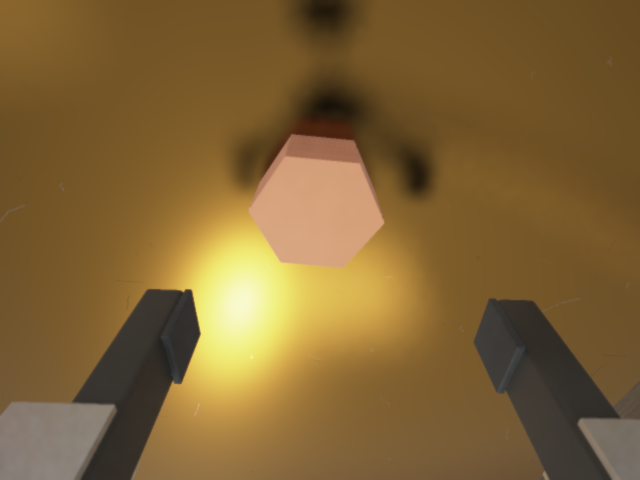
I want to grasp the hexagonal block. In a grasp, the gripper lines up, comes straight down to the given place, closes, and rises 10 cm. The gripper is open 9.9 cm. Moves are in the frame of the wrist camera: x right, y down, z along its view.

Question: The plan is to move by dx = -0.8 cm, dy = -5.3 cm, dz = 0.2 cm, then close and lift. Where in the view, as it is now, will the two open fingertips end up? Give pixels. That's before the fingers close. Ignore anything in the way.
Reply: (178, 161) and (455, 169)

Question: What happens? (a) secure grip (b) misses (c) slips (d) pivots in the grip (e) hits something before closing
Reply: b

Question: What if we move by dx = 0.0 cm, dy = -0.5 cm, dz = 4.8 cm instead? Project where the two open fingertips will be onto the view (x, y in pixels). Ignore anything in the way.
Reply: (231, 281) and (436, 287)

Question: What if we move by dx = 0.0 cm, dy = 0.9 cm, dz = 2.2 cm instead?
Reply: (216, 322) and (457, 329)

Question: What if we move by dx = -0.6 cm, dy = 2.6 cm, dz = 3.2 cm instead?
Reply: (208, 355) and (433, 362)

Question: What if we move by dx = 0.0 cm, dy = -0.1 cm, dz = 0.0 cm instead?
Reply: (197, 309) and (480, 317)
